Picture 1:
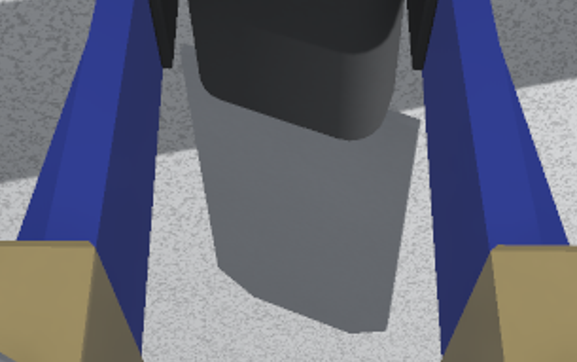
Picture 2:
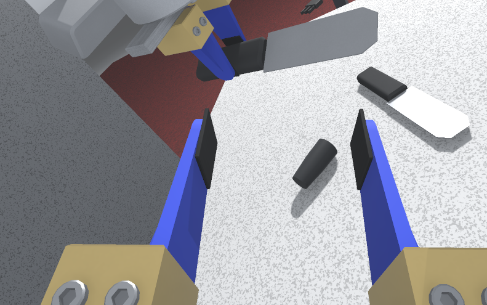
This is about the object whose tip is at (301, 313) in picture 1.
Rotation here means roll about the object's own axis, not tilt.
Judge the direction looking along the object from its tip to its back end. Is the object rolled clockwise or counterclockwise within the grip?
counterclockwise

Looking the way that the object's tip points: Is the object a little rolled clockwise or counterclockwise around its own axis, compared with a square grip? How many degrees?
clockwise, 20 degrees

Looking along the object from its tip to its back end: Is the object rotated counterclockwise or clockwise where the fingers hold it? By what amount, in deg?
counterclockwise, 20 degrees

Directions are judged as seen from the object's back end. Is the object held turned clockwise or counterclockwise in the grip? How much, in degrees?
clockwise, 20 degrees
